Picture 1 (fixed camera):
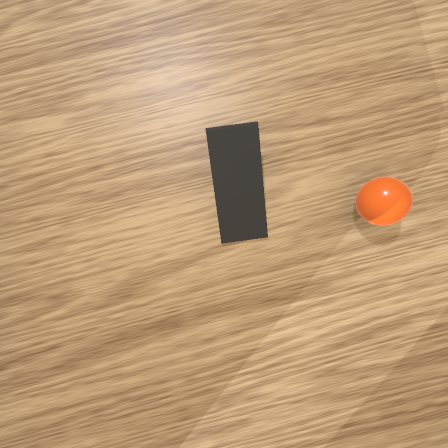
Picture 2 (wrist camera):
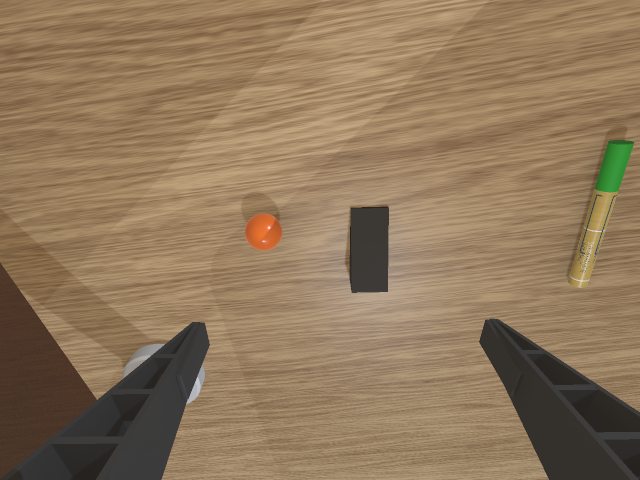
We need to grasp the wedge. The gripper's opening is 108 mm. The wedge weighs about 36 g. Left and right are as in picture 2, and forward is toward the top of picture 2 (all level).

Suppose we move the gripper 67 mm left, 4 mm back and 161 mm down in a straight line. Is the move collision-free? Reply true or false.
true
